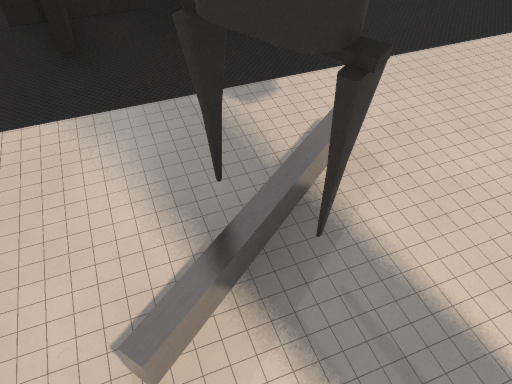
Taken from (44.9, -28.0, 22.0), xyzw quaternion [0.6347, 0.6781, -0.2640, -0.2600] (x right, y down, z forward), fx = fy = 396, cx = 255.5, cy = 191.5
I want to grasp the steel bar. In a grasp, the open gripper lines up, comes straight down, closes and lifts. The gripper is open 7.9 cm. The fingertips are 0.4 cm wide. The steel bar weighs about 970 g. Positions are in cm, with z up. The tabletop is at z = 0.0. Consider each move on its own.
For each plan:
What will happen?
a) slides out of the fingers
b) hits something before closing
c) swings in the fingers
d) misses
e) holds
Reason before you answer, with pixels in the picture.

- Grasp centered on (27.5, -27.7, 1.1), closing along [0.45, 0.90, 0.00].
Open fingertips: (220, 195) and (322, 241)
Their height above the table: 1.1 cm
Way in: clear.
The fingers overlap it by 1.9 cm from their tips.
Width at the pads: 1.6 cm
Once gripped, the pads press on it head-on.
Weight: about 970 g
Center of mass: (267, 211), 0.2 cm horizontally from the middle of where it's gripped
The pads can hold that.
Answer: e

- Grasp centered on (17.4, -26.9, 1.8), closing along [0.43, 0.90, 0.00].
Open fingertips: (242, 106) and (326, 134)
Their height above the table: 1.8 cm
Way in: a finger hits the steel bar at (328, 125).
Answer: b

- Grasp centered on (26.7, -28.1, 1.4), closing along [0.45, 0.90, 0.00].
Open fingertips: (217, 184) and (316, 228)
Their height above the table: 1.4 cm
Way in: clear.
The fingers overlap it by 1.6 cm from their tips.
Width at the pads: 1.6 cm
Once gripped, the pads press on it head-on.
Weight: about 970 g
Center of mass: (267, 211), 0.5 cm horizontally from the middle of where it's gripped
The pads can hold that.
Answer: e

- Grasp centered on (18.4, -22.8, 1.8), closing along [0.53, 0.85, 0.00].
Open fingertips: (291, 113) and (377, 149)
Their height above the table: 1.8 cm
Way in: clear.
The fingers overlap it by 1.2 cm from their tips.
Width at the pads: 1.6 cm
Once gripped, the pads press on it head-on.
Weight: about 970 g
Center of mass: (267, 211), 10.2 cm horizontally from the middle of where it's gripped
That's more twist than the pads can resist.
Answer: c

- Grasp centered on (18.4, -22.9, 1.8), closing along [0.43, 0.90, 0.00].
Open fingertips: (288, 116) and (378, 146)
Their height above the table: 1.8 cm
Way in: clear.
The fingers overlap it by 1.2 cm from their tips.
Width at the pads: 1.6 cm
Once gripped, the pads press on it head-on.
Weight: about 970 g
Center of mass: (267, 211), 10.2 cm horizontally from the middle of where it's gripped
That's more twist than the pads can resist.
Answer: c
